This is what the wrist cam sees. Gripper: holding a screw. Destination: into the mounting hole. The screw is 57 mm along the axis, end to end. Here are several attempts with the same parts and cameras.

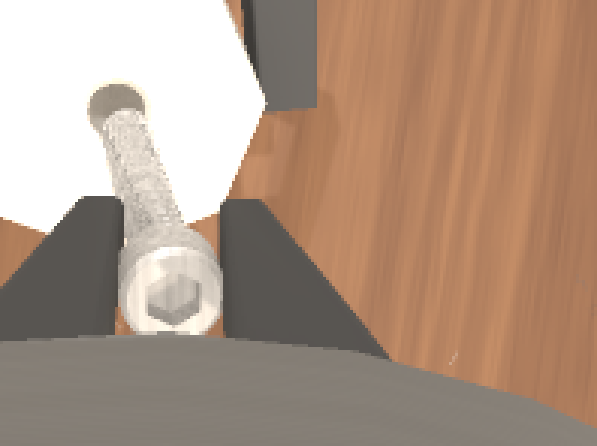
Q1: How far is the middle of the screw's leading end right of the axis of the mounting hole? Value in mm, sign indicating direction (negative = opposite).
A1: 2
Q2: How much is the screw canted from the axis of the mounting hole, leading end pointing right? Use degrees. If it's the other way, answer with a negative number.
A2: -5
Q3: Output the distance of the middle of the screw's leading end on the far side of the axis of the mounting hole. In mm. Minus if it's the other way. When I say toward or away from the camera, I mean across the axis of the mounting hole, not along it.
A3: 0
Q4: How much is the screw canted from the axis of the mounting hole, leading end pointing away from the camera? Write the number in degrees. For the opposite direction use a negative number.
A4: -3

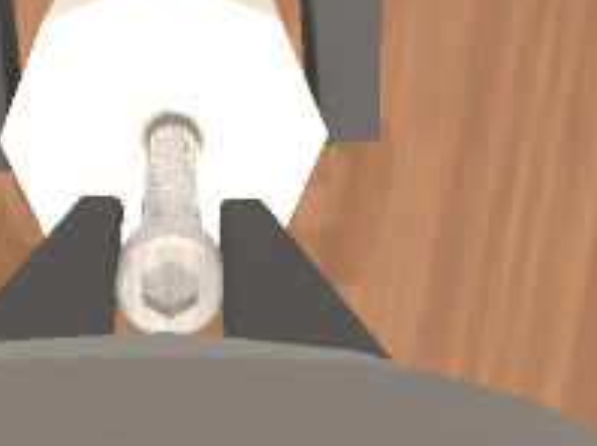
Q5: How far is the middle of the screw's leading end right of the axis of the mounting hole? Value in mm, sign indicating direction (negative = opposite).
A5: 0
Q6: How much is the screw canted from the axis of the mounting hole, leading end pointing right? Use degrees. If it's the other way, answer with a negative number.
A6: 0
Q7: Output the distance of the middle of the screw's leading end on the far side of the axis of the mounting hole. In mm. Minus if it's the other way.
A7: 0
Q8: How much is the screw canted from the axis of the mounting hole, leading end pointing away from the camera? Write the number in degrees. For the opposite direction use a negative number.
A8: 0

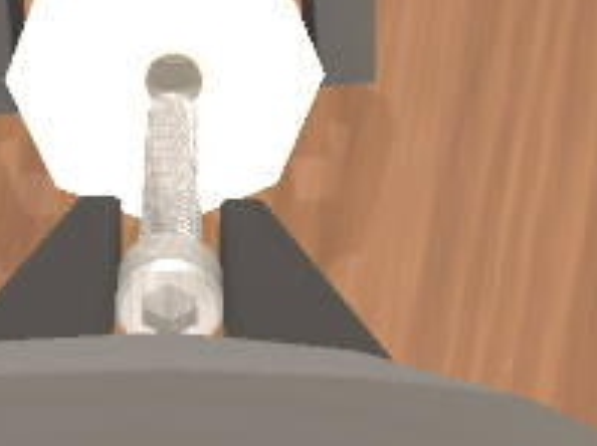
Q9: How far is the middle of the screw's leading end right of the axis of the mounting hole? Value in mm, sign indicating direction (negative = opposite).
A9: 0
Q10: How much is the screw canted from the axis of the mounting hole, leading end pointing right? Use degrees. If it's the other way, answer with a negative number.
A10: 0
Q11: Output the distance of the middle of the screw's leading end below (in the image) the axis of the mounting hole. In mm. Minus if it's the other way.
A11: 2
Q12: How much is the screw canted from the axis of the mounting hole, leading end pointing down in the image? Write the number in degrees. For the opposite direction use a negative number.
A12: -8

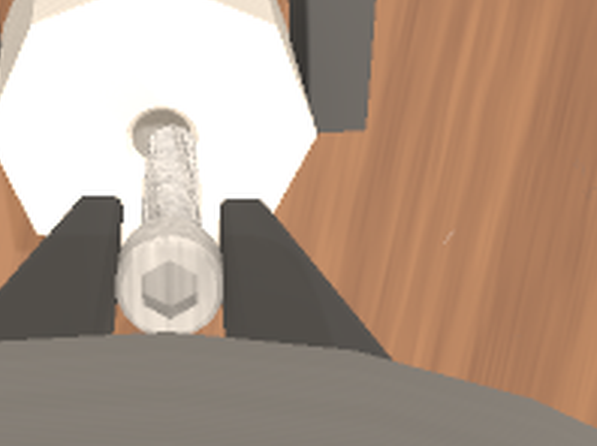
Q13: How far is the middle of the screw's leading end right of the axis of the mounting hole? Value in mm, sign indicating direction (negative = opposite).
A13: 2
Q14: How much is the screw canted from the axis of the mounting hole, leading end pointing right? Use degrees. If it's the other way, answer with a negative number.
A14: 2
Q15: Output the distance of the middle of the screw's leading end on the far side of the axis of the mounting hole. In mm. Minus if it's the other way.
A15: 1
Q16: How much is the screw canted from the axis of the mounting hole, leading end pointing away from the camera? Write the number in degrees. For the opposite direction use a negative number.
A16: 13

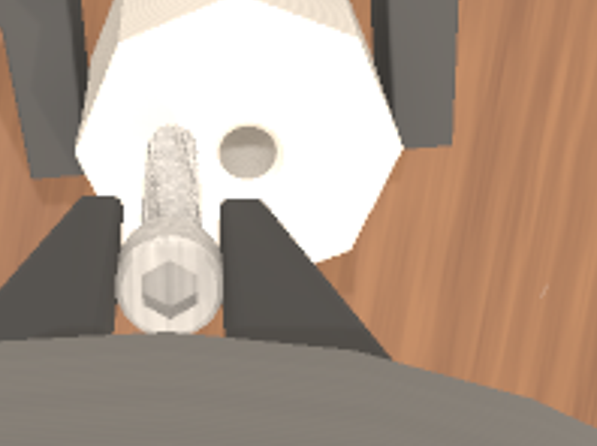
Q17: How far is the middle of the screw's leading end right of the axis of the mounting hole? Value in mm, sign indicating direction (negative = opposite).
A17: -12
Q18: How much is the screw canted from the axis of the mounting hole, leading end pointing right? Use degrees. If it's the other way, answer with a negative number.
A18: -1
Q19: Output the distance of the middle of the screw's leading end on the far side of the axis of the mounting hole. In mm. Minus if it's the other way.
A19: -3
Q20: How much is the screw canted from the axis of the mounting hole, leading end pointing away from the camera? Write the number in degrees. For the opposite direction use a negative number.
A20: 9

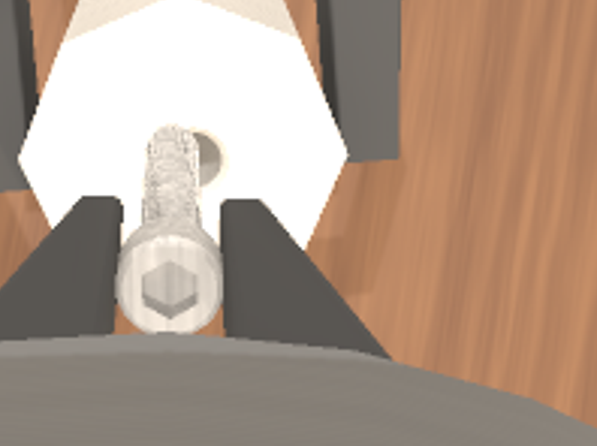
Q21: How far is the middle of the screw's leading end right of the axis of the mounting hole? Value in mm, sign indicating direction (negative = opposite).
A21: -3
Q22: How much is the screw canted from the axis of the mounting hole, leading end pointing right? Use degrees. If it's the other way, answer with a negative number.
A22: 0
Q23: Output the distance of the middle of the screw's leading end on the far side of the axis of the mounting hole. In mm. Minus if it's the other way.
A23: -3
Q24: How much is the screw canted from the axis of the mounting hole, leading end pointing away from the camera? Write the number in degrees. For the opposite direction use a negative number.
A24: 0

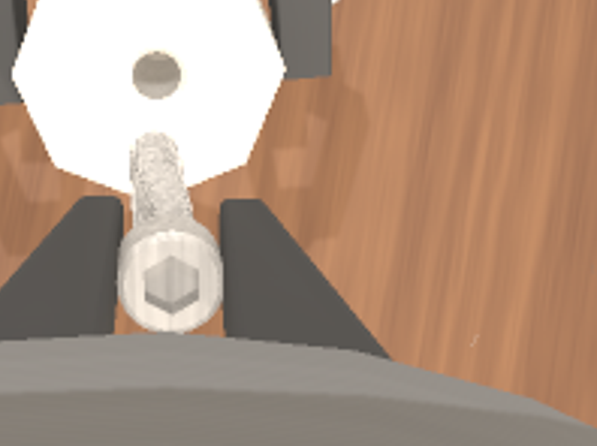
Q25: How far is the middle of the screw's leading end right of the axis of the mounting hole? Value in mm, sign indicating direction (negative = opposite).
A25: 0
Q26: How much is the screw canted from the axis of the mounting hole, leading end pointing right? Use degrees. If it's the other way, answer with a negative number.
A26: -3
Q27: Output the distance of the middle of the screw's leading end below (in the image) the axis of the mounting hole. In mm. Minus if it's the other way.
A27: 1
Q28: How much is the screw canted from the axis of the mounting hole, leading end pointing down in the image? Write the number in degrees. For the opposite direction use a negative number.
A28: 2

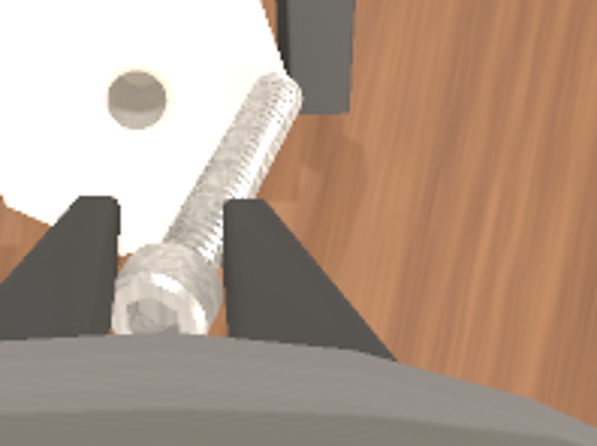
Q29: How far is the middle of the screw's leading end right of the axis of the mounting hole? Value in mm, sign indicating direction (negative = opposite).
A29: 21
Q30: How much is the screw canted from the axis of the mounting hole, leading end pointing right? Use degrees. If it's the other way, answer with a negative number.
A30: 18
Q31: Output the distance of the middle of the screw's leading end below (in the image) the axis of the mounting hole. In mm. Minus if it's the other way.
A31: -2
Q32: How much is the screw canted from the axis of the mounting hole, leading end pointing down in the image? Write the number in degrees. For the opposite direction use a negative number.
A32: -16
